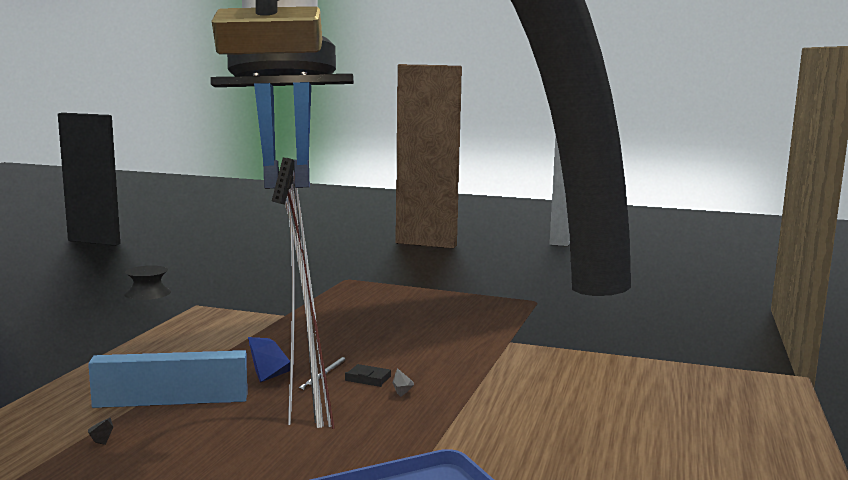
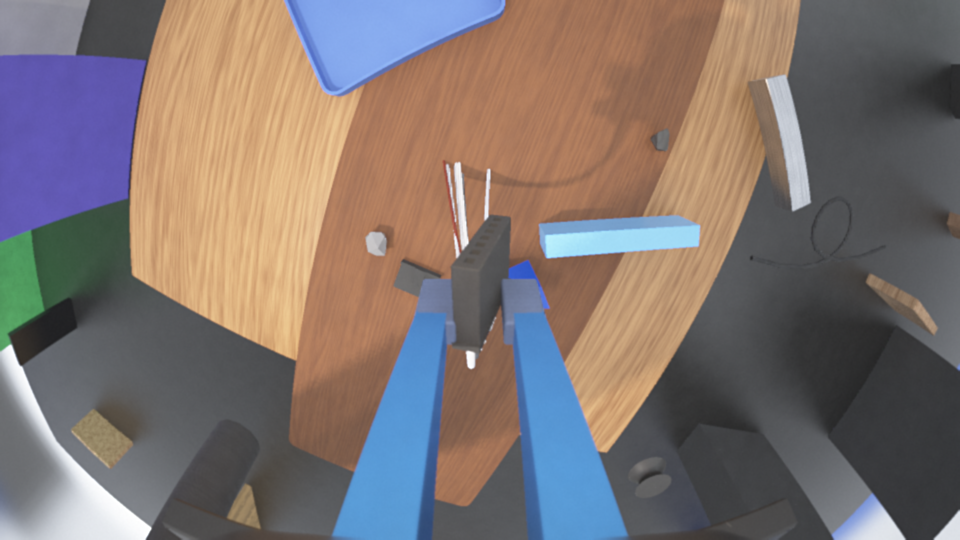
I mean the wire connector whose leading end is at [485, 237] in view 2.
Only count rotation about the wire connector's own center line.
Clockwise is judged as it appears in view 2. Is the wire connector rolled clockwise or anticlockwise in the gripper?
clockwise
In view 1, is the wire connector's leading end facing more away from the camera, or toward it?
toward
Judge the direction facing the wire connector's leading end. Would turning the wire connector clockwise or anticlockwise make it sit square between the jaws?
anticlockwise
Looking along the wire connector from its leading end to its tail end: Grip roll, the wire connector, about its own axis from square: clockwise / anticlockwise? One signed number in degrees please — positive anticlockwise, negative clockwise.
-17
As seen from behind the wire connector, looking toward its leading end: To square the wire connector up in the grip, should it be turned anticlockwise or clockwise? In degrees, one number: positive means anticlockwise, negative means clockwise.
-17
